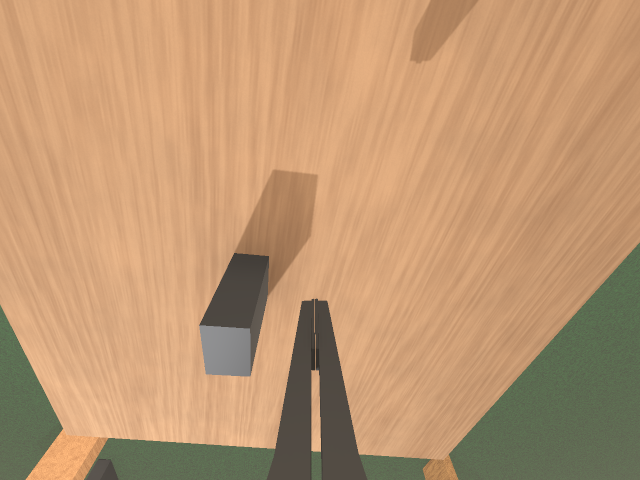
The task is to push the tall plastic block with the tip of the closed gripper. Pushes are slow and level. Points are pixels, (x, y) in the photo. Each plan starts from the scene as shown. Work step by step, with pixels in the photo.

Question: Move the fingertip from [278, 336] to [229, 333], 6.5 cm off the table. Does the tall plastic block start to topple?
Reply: Center of mass: [241, 308]
The push is 6.5 cm up, and the edge of the base is 1.5 cm past the center of mass.
Tipping takes table friction over about 0.2, and most tables have more.
Answer: Yes.

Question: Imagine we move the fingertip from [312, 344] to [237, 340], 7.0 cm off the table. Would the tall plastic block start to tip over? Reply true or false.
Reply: Center of mass: [241, 308]
The push is 7.0 cm up, and the edge of the base is 1.5 cm past the center of mass.
Tipping takes table friction over about 0.2, and most tables have more.
Answer: true
